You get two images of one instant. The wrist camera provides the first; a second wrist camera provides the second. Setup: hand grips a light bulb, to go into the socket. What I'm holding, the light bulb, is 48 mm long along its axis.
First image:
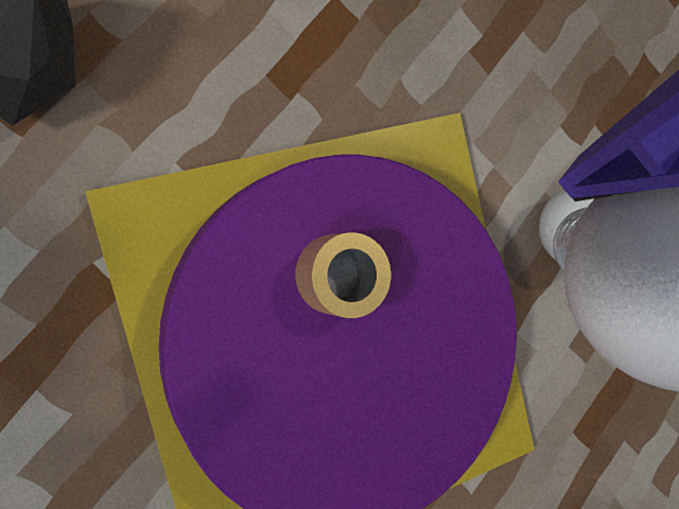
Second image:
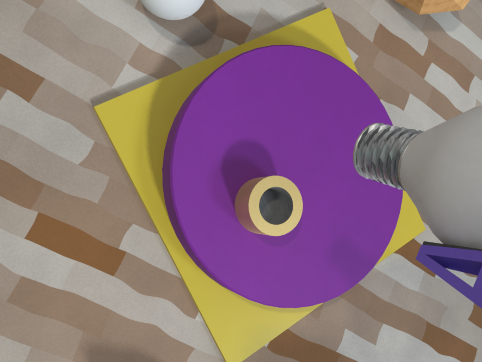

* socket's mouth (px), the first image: [352, 275]
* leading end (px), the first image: [588, 243]
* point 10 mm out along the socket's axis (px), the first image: [366, 276]
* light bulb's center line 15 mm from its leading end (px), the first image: [627, 255]
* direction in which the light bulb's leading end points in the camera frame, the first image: [-0.03, -0.16, 0.99]
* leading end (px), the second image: [371, 150]
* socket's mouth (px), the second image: [276, 205]
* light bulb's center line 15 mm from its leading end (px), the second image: [425, 164]
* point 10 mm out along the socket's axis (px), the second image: [288, 205]
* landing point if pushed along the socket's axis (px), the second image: [251, 170]
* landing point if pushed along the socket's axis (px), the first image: [402, 249]
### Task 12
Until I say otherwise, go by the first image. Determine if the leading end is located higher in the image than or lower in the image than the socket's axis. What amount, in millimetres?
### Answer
8 mm higher
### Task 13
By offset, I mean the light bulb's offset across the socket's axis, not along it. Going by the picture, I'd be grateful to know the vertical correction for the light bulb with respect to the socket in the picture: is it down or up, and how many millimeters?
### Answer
Down, 8 mm
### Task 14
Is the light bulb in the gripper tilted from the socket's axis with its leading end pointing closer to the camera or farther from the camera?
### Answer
farther
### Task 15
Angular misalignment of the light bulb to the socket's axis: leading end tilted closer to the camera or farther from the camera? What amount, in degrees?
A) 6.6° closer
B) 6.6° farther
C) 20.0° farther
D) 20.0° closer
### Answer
C
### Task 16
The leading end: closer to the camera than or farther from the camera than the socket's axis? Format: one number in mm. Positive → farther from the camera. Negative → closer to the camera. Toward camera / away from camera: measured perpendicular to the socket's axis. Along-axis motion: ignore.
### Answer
16
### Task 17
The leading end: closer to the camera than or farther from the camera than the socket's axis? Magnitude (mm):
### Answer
16 mm farther
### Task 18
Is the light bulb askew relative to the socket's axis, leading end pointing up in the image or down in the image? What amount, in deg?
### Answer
8.9° up
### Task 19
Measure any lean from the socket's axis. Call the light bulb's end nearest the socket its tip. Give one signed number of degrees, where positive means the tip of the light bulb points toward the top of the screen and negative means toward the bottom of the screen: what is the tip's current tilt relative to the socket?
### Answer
8.9
